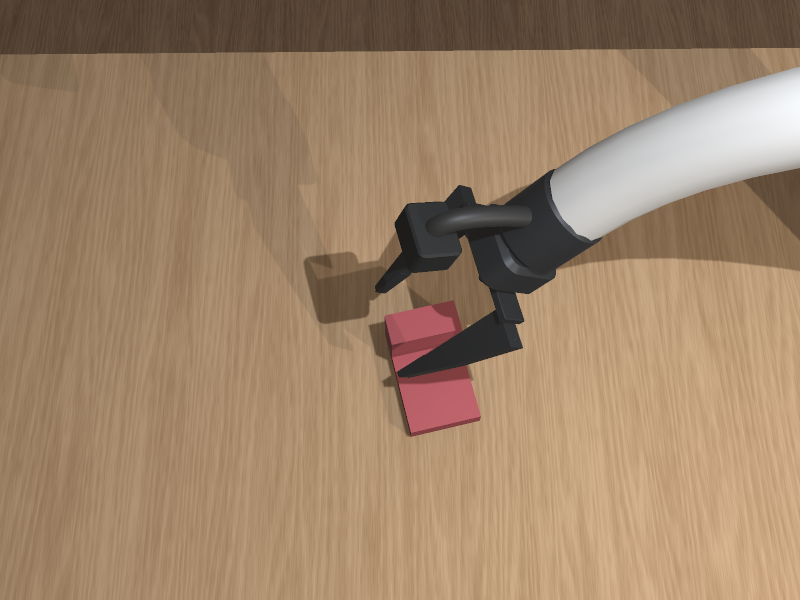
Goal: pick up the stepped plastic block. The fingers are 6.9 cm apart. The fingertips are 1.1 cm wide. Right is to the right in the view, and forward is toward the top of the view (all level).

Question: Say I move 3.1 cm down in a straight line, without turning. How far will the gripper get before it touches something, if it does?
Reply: About 1.9 cm
